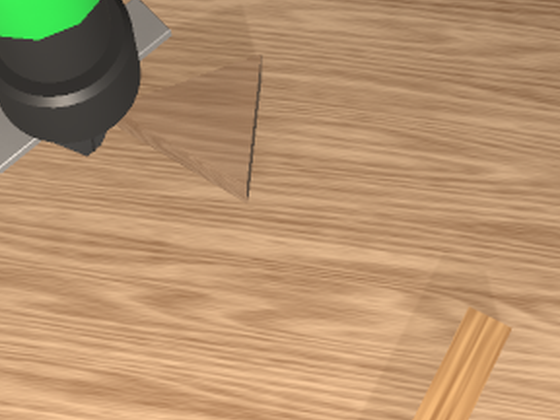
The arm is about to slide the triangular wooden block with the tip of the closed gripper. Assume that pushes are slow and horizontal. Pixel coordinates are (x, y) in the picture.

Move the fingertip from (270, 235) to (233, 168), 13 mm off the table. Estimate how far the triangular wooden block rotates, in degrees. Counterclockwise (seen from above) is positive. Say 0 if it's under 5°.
0
